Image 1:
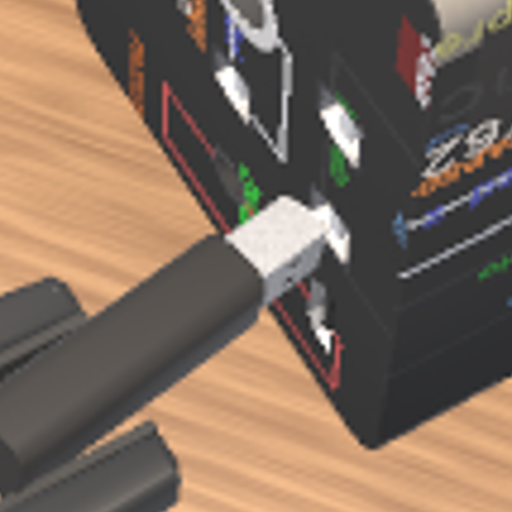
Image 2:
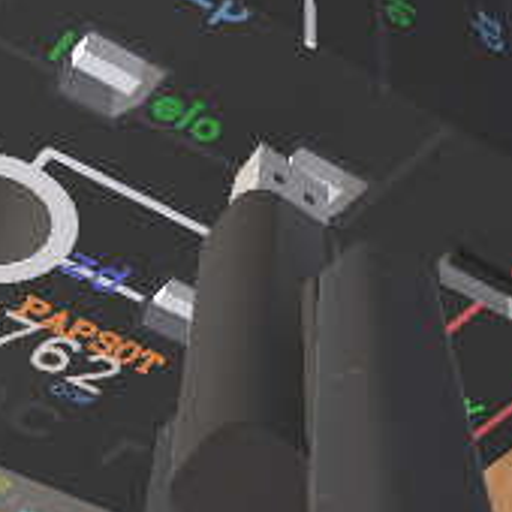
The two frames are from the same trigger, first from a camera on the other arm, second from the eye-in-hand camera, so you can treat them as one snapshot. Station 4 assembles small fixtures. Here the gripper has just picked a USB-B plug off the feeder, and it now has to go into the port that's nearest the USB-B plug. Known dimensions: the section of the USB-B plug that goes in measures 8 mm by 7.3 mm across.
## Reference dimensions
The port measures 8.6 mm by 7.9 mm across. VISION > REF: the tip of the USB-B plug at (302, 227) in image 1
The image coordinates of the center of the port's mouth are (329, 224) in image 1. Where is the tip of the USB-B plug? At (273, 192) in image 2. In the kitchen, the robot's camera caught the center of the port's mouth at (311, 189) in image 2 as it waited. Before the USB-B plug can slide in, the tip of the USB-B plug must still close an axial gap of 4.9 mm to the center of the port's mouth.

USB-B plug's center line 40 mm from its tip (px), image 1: (62, 402)
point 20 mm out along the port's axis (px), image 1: (190, 296)
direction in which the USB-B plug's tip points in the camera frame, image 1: [0.75, -0.43, 0.50]
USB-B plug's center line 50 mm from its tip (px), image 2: (253, 482)
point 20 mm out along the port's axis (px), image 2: (316, 334)
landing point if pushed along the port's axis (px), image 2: (273, 158)
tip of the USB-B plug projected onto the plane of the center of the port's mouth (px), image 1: (337, 209)
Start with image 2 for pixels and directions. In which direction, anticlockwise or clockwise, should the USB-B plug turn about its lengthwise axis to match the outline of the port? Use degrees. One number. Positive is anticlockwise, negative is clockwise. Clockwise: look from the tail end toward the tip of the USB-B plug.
-1.2
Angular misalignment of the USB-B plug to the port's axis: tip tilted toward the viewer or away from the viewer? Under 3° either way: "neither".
away
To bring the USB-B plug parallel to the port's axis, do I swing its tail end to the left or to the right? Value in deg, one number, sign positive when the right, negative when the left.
1.7
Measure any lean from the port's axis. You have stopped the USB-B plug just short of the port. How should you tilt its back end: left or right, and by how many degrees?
Right, 1.7°
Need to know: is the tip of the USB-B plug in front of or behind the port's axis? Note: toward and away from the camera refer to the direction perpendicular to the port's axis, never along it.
in front
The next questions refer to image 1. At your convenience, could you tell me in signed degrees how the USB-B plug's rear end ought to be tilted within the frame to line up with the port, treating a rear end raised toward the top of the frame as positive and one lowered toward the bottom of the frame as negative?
+7.3°
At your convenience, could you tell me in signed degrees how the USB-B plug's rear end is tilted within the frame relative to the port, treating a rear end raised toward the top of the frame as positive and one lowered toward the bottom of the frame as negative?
-7.3°
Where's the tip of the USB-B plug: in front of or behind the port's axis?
in front
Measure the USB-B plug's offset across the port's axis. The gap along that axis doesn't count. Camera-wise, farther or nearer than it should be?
Nearer
